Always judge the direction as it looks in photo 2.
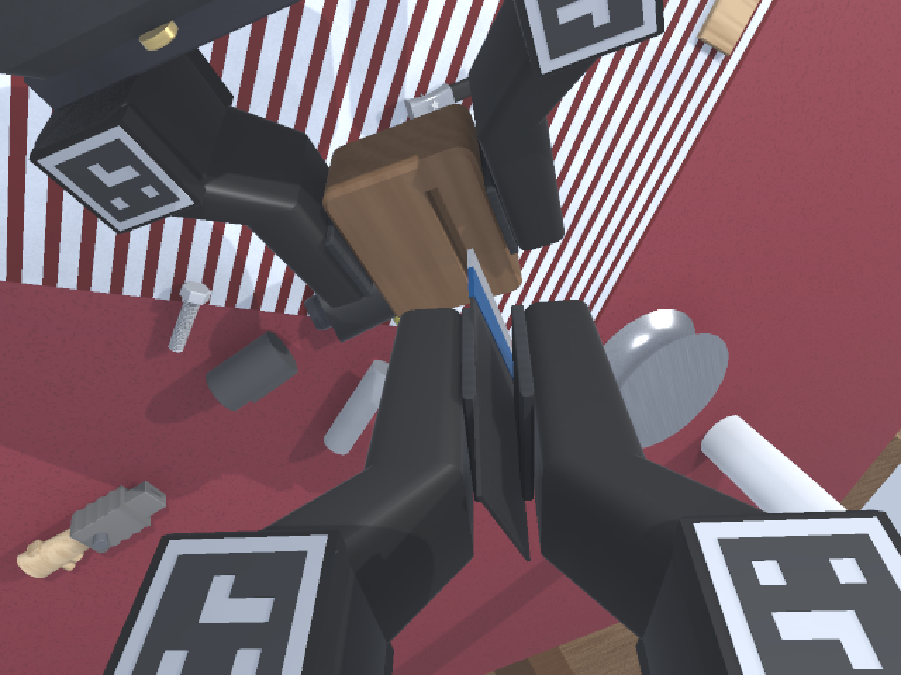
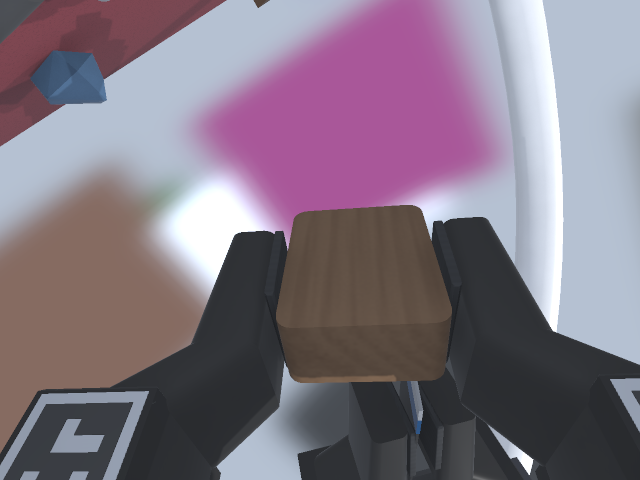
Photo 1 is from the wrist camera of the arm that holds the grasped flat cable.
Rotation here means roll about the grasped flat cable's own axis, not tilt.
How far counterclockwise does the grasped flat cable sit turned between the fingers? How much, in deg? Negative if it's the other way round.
-14
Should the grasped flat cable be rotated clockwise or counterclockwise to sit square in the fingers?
counterclockwise
